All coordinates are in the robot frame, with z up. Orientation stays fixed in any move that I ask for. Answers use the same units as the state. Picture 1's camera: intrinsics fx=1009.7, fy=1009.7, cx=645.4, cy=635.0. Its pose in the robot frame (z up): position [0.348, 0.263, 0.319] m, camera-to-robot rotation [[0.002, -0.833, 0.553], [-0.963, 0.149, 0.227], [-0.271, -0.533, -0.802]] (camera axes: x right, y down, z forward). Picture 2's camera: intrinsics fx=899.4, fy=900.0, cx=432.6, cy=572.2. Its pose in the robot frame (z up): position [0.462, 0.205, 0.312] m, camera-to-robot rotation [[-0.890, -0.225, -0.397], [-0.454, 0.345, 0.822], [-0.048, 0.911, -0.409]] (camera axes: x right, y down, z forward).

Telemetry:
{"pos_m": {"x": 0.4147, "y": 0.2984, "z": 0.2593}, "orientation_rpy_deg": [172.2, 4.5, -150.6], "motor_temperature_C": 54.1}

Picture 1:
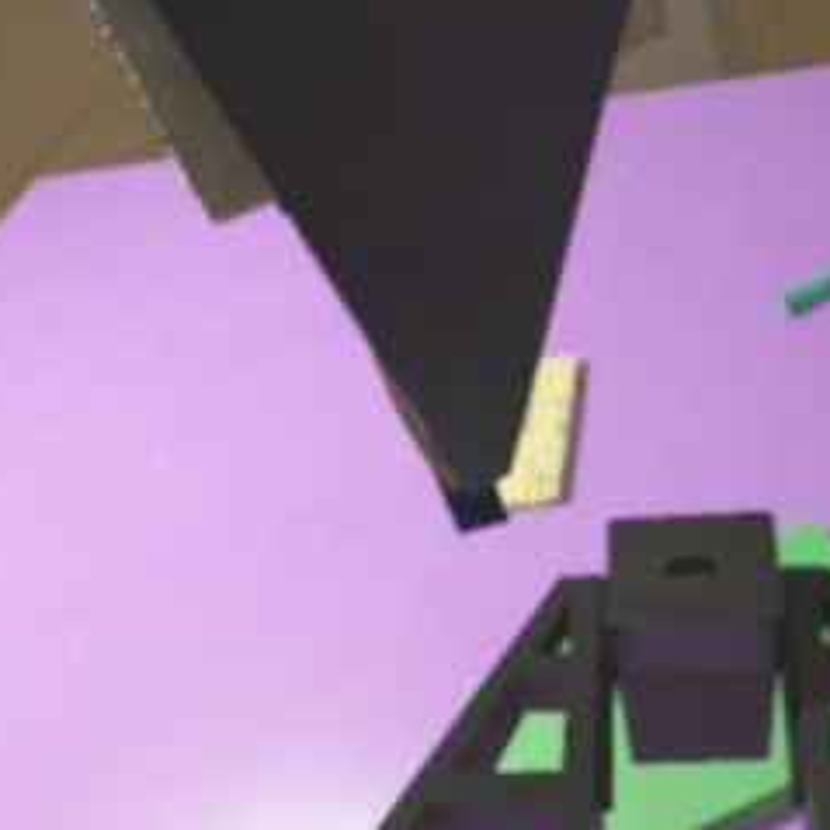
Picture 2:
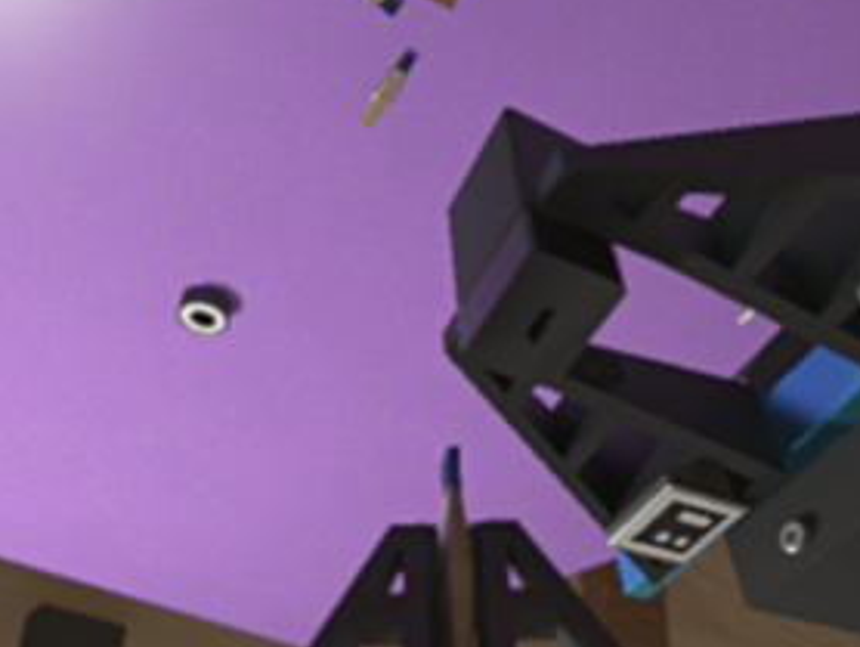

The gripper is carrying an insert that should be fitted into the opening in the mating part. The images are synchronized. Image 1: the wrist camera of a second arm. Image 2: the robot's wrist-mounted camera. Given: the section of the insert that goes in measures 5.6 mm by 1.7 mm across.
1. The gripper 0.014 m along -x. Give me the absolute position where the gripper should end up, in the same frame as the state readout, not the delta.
{"x": 0.4007, "y": 0.2984, "z": 0.2593}
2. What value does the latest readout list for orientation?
[172.2, 4.5, -150.6]
